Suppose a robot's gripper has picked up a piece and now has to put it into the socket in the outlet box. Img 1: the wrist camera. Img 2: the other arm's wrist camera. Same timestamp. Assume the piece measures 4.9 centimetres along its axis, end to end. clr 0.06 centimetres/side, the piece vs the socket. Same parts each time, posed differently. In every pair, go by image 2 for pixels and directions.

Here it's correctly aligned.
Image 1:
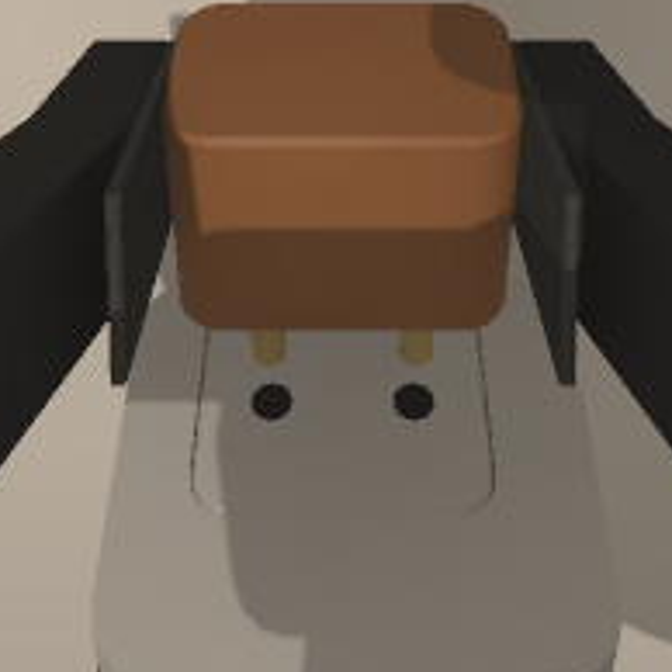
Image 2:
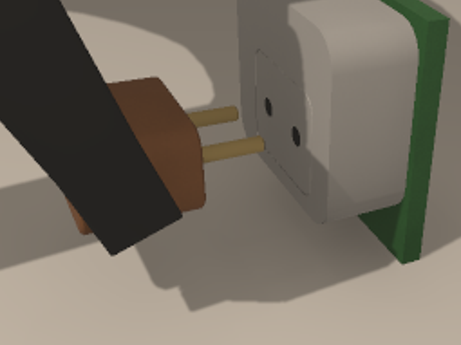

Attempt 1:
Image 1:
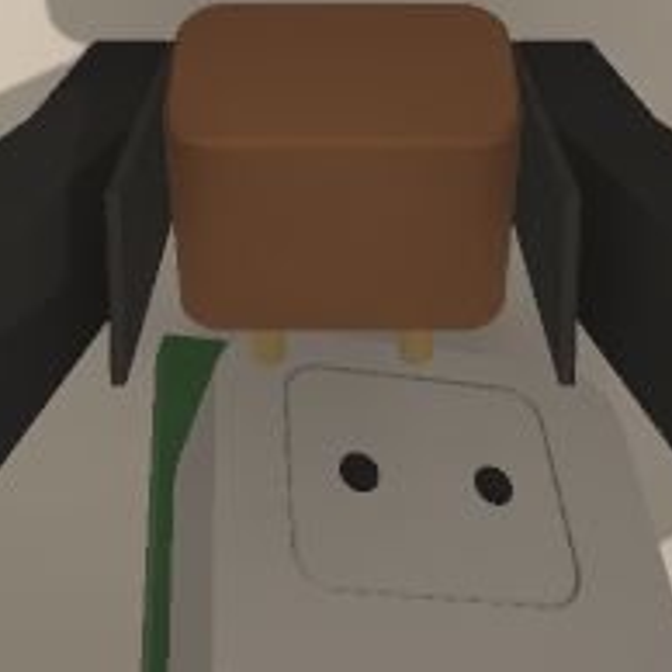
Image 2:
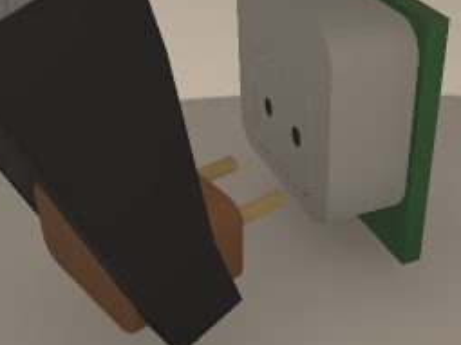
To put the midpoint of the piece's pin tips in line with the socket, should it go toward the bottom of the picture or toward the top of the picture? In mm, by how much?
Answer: up, 13.9 mm
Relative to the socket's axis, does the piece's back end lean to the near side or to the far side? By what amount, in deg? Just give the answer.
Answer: near side, 14°
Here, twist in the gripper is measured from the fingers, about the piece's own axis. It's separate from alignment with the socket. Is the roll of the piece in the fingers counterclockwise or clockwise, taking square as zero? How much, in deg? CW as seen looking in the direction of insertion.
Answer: 0°
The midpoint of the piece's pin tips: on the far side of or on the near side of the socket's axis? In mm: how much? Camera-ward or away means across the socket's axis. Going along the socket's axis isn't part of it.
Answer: near side, 9.5 mm
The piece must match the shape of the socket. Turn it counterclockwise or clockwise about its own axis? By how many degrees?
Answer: counterclockwise, 5°
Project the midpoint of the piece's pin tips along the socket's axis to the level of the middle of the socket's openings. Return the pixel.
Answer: (305, 168)

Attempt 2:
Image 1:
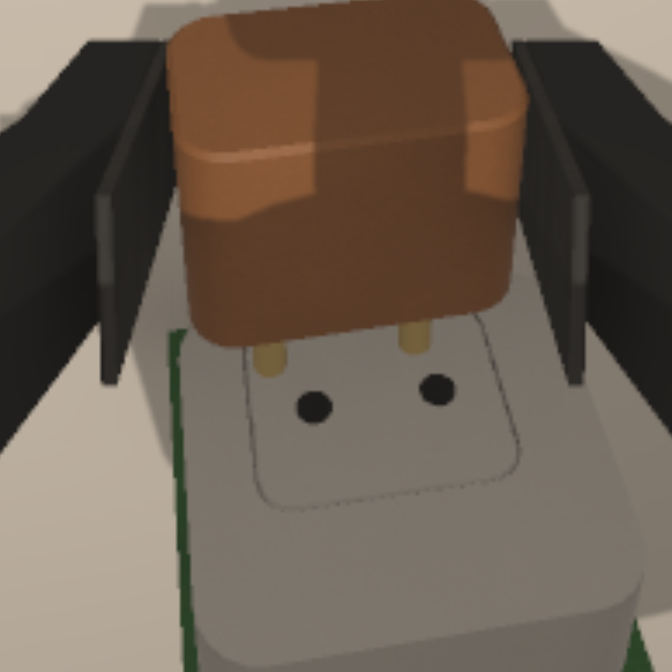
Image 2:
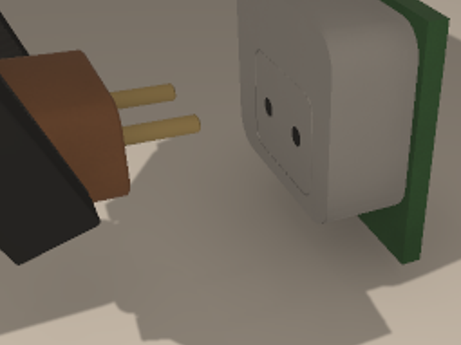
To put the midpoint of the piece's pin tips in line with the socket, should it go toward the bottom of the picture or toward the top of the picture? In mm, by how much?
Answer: down, 8.0 mm
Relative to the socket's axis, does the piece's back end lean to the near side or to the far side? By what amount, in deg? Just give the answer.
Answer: 0°
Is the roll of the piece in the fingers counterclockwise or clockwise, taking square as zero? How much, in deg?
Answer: counterclockwise, 10°
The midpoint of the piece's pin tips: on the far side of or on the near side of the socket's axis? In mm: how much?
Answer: near side, 12.7 mm
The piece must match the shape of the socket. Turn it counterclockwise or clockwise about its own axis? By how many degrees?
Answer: clockwise, 1°
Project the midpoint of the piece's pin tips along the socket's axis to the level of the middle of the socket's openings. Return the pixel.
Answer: (293, 89)

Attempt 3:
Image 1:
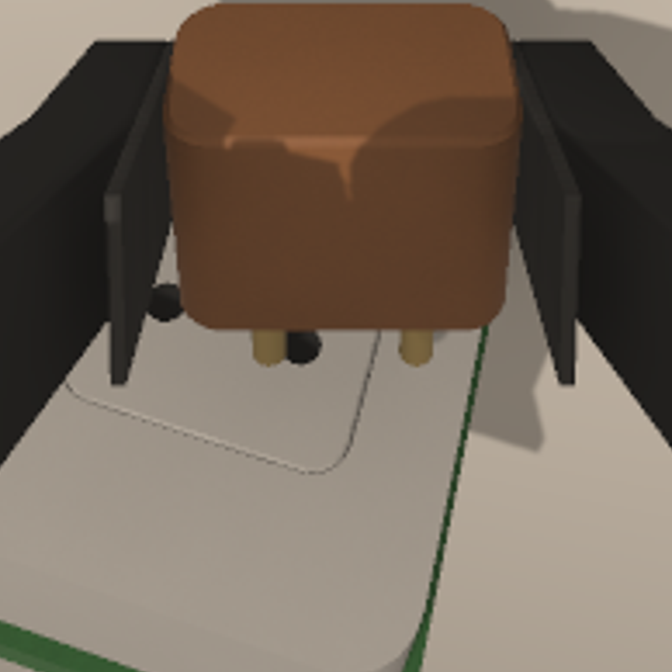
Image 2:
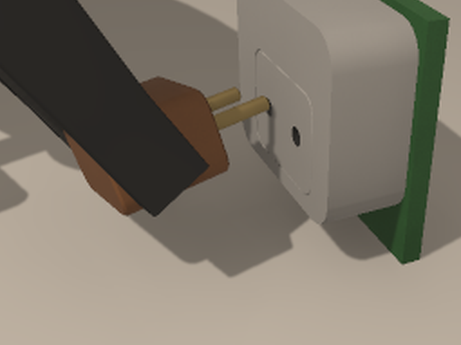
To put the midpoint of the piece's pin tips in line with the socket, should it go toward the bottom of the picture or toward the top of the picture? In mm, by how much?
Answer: down, 8.1 mm
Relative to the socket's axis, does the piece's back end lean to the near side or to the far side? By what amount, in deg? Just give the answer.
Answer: near side, 2°
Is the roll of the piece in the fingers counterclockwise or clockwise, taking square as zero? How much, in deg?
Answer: 0°
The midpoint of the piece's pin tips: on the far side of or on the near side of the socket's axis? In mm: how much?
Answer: far side, 13.1 mm
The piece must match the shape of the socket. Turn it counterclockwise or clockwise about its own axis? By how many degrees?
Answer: clockwise, 15°
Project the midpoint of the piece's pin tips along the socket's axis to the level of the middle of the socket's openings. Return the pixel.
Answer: (260, 96)

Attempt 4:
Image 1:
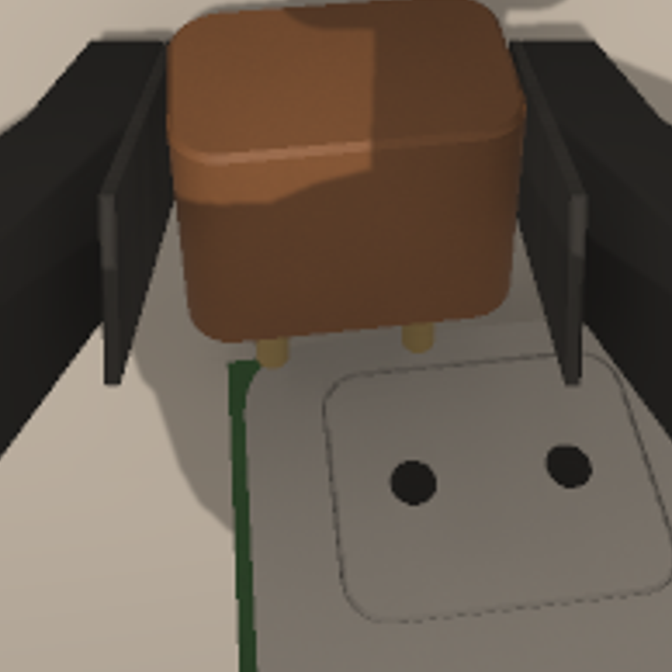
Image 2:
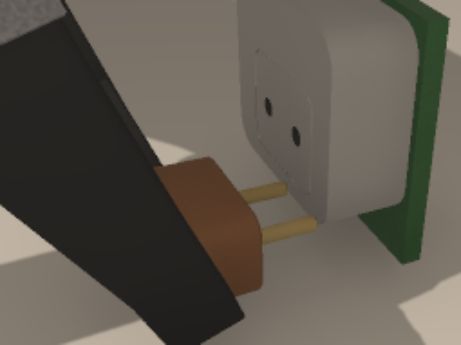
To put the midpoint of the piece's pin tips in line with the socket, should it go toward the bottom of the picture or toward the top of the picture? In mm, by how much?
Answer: up, 23.6 mm
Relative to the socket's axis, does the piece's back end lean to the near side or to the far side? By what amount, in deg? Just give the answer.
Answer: near side, 1°
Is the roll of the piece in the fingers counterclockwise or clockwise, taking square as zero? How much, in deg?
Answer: counterclockwise, 6°
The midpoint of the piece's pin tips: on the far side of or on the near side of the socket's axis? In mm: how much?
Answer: near side, 3.3 mm
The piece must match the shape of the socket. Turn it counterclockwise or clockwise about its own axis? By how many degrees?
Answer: 0°
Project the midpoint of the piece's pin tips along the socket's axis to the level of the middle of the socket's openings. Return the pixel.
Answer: (304, 203)
